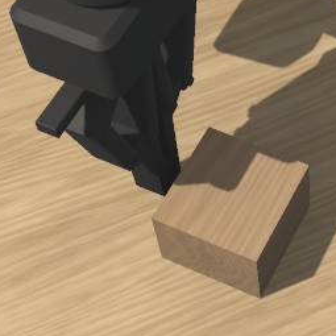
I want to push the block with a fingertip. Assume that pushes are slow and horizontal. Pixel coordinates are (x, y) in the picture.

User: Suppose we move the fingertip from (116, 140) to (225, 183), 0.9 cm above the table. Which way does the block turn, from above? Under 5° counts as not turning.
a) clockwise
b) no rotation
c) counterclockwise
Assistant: a
